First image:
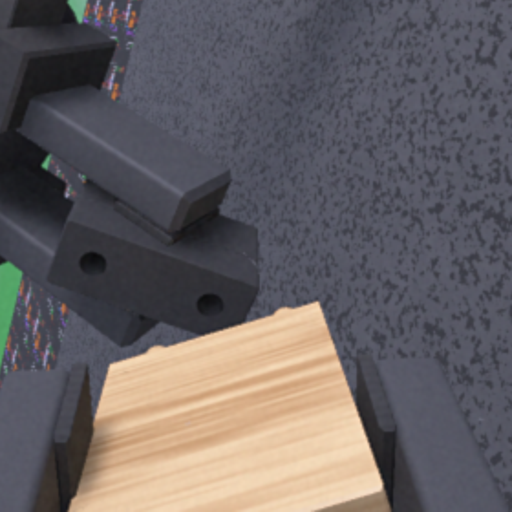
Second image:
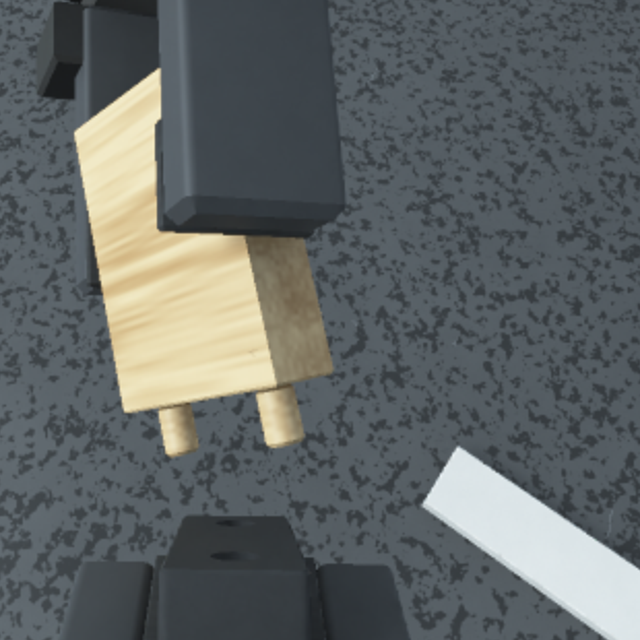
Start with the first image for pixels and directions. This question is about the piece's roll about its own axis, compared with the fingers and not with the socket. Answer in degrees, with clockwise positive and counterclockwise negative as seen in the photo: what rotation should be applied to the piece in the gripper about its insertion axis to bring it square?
+16°
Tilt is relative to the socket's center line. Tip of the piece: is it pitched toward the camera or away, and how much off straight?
Away, 12°
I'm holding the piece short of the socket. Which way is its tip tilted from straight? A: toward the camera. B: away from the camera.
B
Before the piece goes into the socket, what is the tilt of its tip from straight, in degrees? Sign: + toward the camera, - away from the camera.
-12°
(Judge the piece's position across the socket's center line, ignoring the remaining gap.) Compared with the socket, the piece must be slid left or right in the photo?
Left
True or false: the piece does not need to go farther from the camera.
True
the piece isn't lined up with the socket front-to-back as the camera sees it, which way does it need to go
forward, toward the camera
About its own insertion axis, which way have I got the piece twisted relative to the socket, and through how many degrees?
Counterclockwise, through 38 degrees.
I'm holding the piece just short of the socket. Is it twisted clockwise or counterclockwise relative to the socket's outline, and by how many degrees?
Counterclockwise, 38 degrees.
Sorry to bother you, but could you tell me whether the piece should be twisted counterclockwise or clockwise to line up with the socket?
Clockwise
